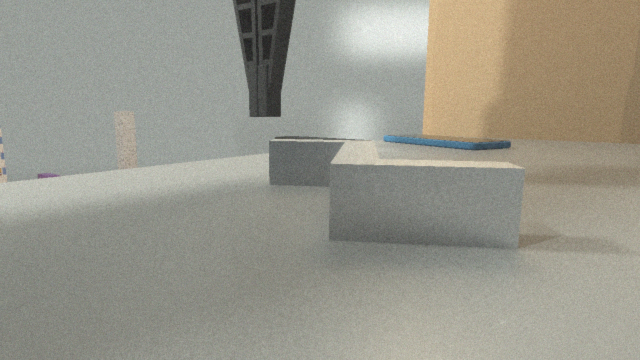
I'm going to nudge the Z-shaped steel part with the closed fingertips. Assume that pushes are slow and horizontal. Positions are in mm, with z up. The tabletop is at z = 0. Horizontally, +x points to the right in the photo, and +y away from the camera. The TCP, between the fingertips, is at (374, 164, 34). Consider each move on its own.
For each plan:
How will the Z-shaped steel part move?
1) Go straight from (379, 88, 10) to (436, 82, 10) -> It slides, and turns counterclockwise by about 25° (seen from above).
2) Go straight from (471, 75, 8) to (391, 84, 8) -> It slides, and turns clockwise by about 40° (seen from above).
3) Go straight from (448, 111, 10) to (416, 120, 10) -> It slides, and turns counterclockwise by about 20° (seen from above).
